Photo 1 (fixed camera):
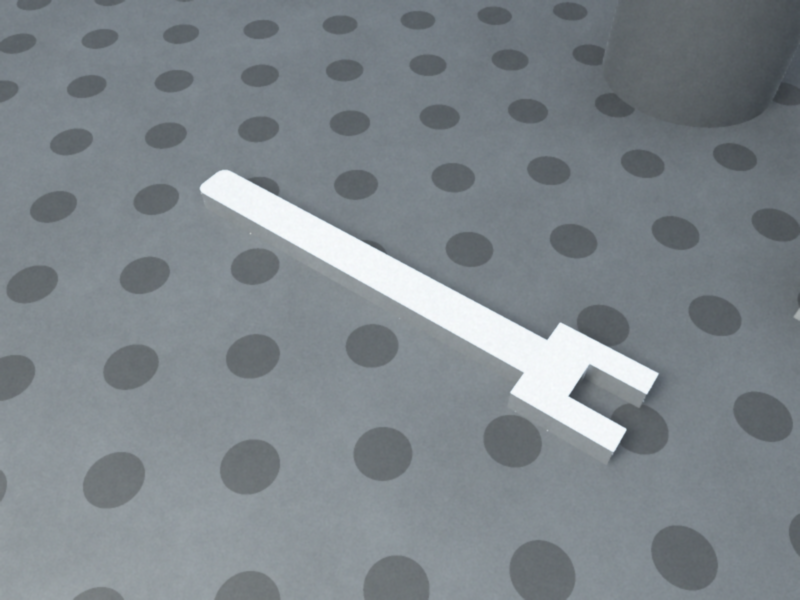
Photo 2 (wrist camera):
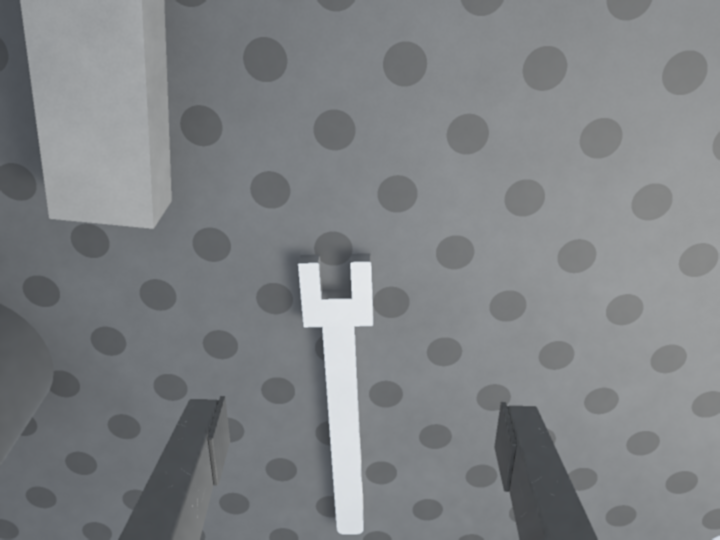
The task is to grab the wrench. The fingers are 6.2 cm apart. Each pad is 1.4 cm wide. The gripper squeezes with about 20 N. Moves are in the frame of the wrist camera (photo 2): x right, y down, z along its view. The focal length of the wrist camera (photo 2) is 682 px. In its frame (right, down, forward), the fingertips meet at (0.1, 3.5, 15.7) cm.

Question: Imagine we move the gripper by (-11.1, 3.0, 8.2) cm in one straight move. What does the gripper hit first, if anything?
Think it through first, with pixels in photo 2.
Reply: Path of the gripper's tip: (362, 421) to (45, 455)
Height above the table: 15.1 cm to 9.6 cm
Nothing is in the way.
Answer: Nothing

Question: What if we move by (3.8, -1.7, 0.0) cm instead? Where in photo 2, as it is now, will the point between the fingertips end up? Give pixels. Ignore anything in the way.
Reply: (526, 349)

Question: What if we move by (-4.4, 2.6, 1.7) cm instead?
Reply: (189, 508)

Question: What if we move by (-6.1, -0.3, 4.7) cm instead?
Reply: (157, 377)
